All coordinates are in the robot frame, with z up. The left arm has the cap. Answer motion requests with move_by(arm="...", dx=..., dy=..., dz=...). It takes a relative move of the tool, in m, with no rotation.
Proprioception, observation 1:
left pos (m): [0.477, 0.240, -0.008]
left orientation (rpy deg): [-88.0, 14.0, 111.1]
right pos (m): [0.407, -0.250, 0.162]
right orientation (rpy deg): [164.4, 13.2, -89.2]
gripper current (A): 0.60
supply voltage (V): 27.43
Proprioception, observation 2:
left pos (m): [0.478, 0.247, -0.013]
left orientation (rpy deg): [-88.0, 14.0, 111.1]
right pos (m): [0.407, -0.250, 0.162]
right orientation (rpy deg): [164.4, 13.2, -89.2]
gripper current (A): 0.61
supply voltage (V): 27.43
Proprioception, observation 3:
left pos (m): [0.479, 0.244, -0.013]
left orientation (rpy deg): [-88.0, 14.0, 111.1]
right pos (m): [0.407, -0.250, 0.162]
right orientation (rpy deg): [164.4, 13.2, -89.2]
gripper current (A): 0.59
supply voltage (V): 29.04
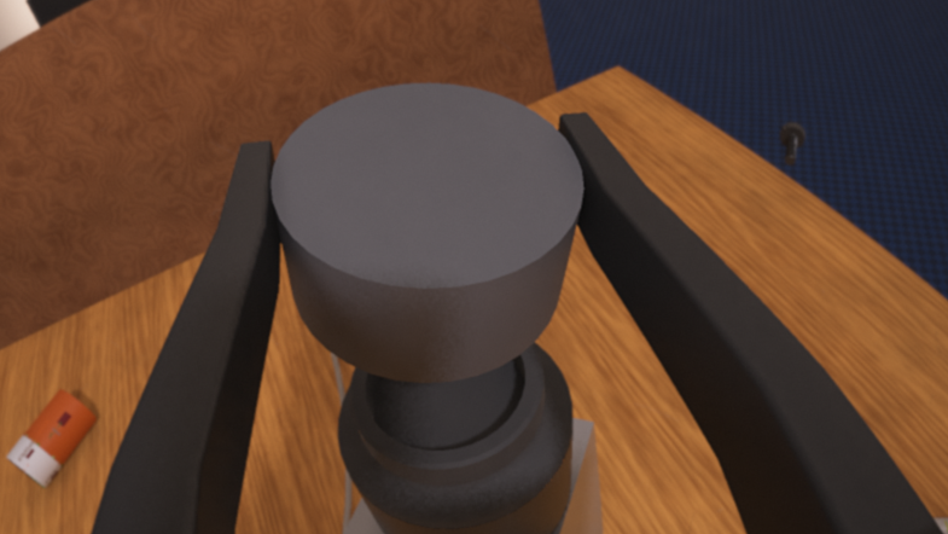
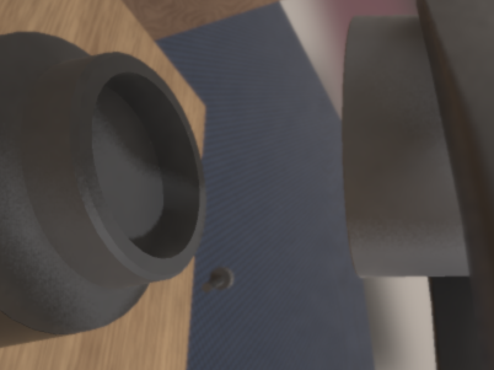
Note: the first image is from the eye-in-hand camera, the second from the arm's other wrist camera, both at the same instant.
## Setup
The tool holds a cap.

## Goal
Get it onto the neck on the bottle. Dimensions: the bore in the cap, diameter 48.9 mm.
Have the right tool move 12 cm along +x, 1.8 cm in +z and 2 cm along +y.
move_by(arm="right", dx=0.120, dy=0.020, dz=0.018)
